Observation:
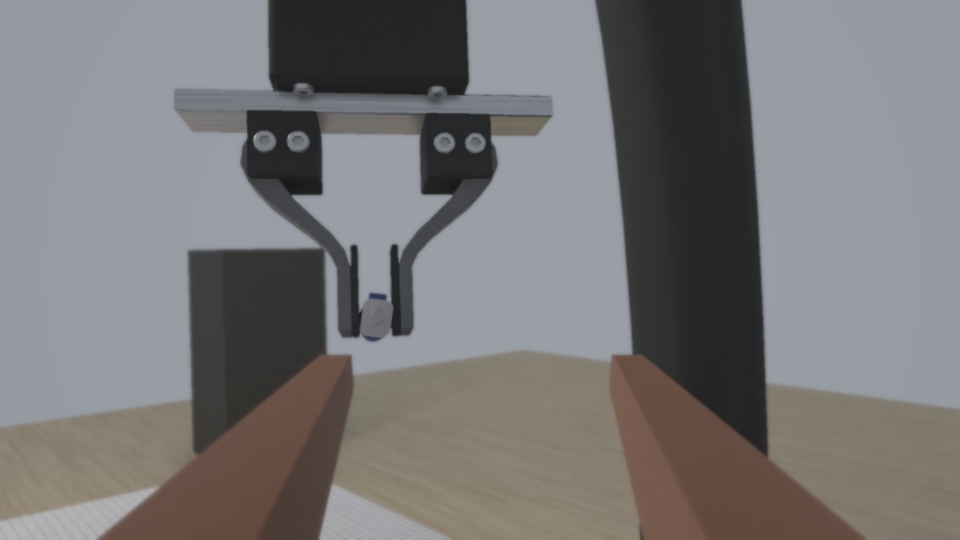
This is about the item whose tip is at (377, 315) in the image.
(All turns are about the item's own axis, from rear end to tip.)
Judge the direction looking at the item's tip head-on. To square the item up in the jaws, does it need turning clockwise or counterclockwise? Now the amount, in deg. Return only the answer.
Counterclockwise, 9°
